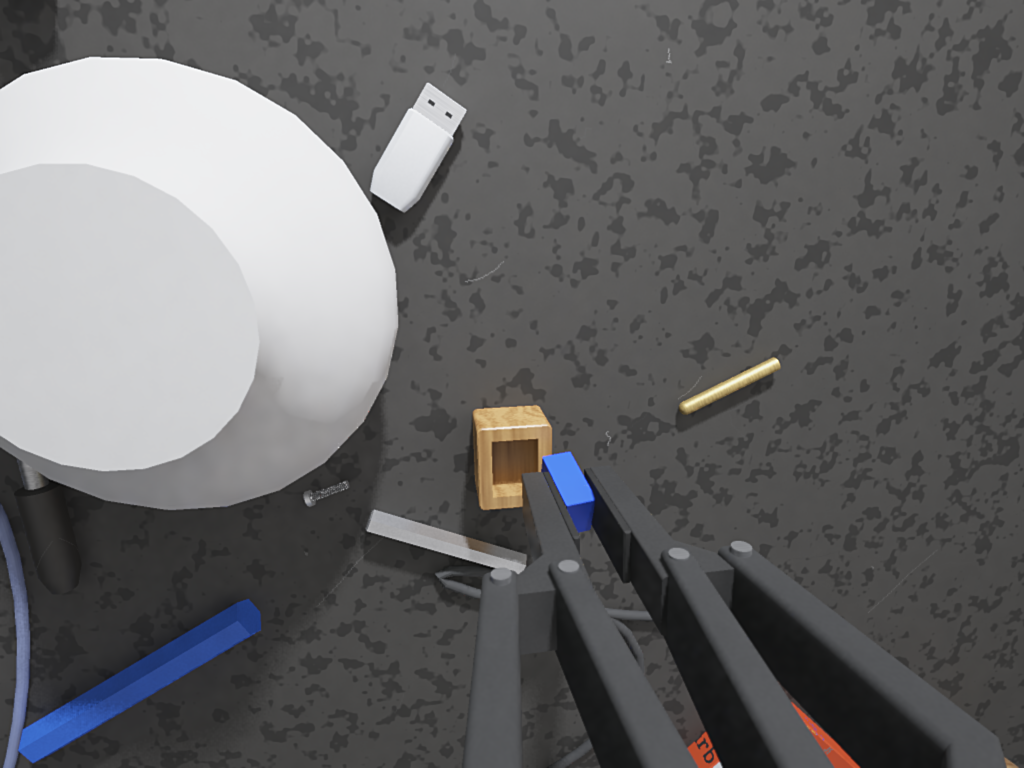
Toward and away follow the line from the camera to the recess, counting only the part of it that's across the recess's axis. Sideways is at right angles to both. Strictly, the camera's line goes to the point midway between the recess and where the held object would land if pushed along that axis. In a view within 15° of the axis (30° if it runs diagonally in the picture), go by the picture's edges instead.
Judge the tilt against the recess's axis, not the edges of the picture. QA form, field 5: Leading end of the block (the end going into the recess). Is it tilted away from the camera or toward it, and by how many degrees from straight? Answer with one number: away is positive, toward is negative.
-22°

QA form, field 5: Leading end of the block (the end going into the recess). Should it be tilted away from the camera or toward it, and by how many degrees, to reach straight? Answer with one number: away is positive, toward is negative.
22°

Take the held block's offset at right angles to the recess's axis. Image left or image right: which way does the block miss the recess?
Image right

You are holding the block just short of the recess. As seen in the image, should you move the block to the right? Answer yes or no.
No

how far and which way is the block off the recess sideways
12 mm right
